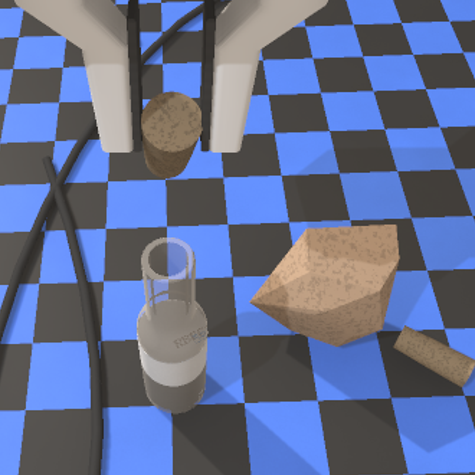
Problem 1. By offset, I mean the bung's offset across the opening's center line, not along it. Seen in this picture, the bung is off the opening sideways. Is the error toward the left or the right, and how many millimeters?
Toward the right, 1.0 mm

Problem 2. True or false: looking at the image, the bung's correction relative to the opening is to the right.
False

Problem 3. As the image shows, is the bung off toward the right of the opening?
Yes

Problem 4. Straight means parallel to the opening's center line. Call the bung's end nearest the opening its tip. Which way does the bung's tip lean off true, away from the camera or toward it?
Away

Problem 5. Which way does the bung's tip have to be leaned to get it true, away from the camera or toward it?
Toward

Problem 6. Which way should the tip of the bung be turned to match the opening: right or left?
Right

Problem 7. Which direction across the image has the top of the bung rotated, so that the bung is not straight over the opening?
Right
